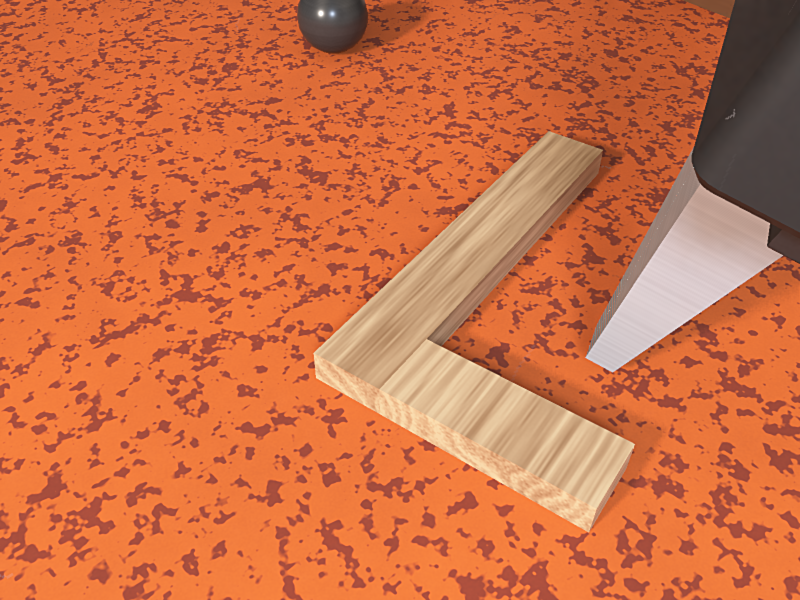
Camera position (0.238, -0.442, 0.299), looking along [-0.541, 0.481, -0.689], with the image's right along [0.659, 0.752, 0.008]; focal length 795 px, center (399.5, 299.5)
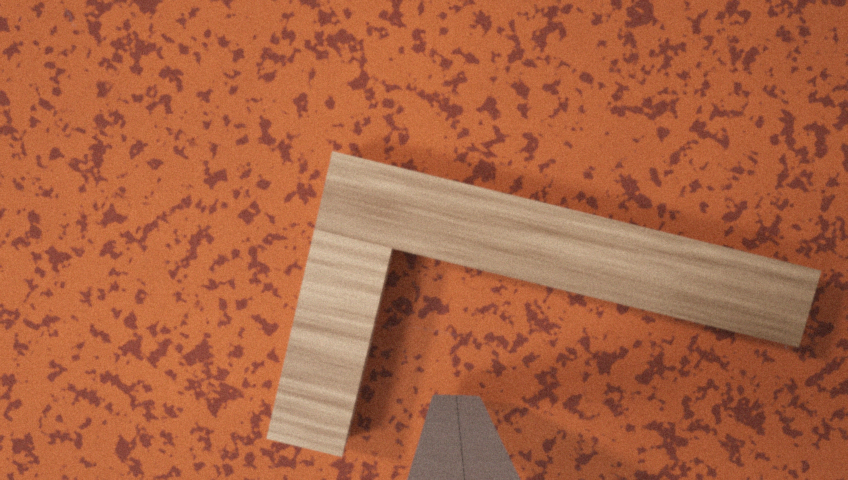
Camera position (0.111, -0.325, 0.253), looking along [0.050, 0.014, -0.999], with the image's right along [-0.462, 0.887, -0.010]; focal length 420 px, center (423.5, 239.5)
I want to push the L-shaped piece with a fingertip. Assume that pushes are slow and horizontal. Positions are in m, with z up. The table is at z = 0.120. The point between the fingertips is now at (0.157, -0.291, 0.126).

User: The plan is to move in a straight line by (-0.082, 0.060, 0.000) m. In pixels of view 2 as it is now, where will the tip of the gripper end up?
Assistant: (760, 258)

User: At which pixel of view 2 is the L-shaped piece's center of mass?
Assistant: (490, 276)

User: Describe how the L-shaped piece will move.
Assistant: It slides, and turns counterclockwise by about 15° (seen from above).
